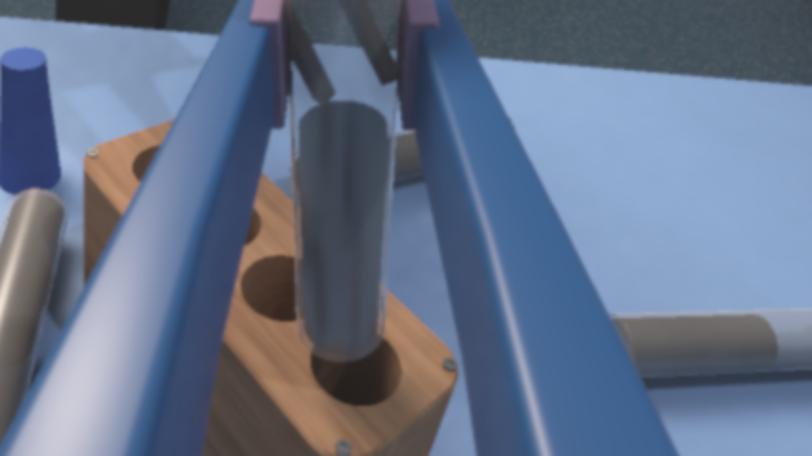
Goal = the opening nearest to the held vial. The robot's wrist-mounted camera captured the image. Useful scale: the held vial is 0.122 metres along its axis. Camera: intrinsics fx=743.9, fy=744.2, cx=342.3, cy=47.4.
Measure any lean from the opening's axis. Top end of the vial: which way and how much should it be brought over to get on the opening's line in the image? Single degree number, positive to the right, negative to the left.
9°
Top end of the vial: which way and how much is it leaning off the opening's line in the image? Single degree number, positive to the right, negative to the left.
-9°
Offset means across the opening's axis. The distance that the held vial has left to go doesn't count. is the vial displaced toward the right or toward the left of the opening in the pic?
toward the left
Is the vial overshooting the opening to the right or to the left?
left
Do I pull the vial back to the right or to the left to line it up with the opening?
right
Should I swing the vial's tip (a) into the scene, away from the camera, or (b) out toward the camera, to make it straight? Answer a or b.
b
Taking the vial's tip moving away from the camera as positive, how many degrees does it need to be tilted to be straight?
-3°
